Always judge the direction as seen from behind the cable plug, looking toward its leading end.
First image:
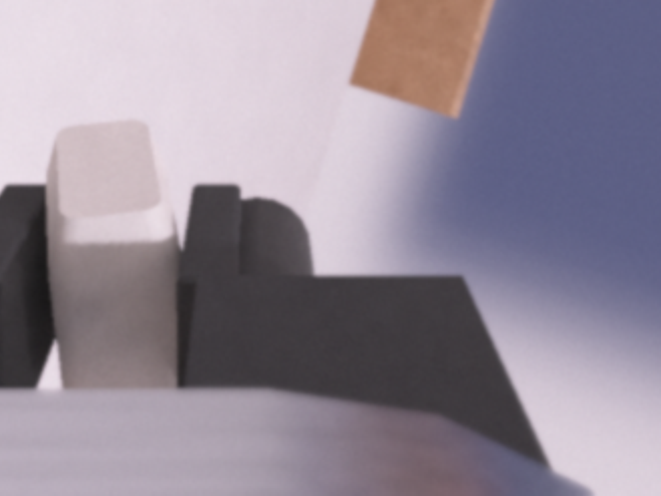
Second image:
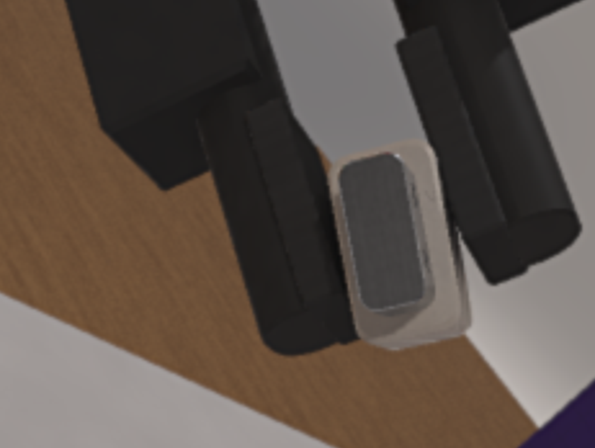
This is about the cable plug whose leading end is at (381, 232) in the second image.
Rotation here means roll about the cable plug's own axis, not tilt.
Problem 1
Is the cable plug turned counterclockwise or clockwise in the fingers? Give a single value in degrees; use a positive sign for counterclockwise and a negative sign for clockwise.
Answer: 9
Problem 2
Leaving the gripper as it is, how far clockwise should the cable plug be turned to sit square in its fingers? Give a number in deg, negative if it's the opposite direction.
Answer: 9
